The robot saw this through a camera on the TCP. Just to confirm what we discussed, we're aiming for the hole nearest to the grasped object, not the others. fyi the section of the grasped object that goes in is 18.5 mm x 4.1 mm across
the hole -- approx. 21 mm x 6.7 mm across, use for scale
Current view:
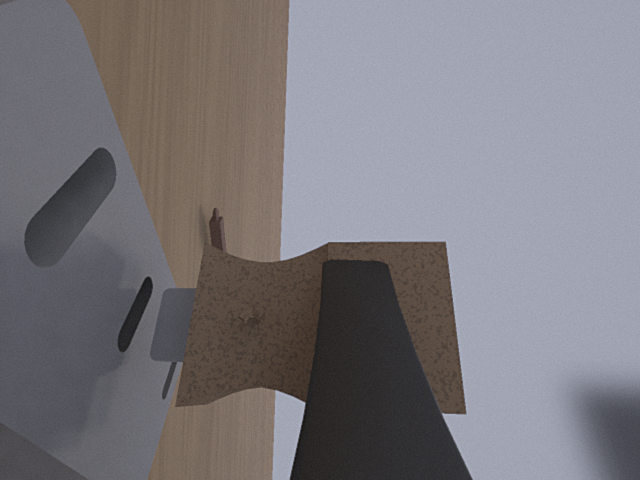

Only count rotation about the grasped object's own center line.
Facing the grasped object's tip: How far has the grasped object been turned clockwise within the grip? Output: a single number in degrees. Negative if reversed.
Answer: 23.5
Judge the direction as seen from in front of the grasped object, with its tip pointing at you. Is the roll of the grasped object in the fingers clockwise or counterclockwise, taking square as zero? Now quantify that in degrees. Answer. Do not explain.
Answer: 23.5° clockwise
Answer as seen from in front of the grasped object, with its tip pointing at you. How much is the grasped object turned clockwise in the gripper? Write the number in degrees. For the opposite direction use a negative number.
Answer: 23.5
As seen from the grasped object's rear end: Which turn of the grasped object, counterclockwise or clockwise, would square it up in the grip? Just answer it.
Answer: clockwise
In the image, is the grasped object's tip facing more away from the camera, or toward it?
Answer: away
